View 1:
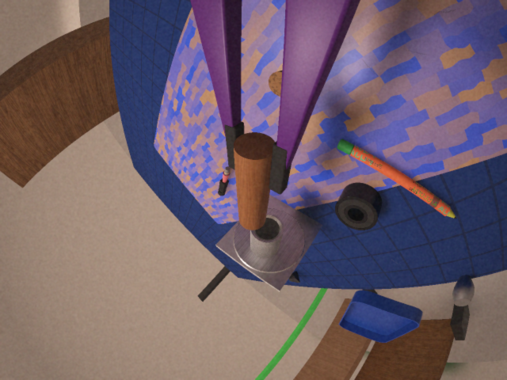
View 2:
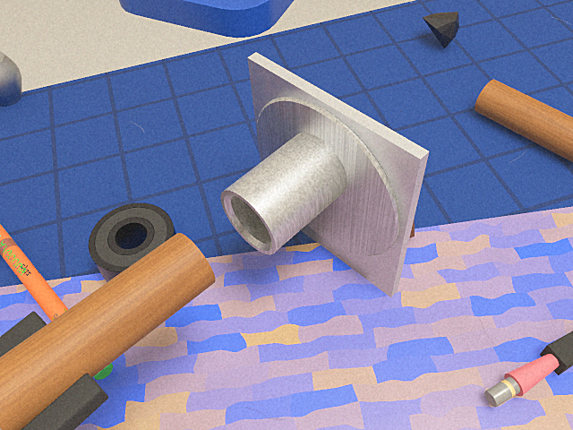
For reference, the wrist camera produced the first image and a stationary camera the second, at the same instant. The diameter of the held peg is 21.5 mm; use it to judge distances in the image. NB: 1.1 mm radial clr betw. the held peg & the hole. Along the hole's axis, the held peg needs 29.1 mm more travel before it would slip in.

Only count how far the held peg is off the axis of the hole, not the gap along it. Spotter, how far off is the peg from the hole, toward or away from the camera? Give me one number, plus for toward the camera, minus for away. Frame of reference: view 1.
+9 mm

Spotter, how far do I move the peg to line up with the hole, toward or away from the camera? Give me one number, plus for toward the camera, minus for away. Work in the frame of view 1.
-9 mm

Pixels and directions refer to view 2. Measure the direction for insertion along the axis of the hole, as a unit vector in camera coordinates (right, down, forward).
[0.70, -0.58, 0.41]

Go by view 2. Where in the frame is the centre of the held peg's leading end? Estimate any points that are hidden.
(195, 258)

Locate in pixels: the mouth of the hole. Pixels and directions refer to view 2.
(247, 223)

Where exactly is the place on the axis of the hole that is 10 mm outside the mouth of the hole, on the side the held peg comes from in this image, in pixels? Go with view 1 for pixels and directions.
(268, 221)

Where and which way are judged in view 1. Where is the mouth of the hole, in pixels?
(267, 227)

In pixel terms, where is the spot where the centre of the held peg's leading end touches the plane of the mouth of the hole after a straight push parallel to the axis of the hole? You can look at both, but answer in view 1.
(252, 234)

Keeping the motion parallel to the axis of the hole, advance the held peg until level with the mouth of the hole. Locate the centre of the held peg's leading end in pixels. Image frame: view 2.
(256, 209)

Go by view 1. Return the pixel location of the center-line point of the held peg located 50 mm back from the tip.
(253, 176)

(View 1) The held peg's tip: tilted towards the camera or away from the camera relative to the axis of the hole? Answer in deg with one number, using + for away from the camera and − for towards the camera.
3

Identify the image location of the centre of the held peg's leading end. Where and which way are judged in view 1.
(252, 218)

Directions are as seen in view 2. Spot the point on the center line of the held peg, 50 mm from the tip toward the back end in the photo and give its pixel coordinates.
(67, 352)

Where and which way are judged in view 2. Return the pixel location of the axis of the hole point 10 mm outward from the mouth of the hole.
(228, 238)
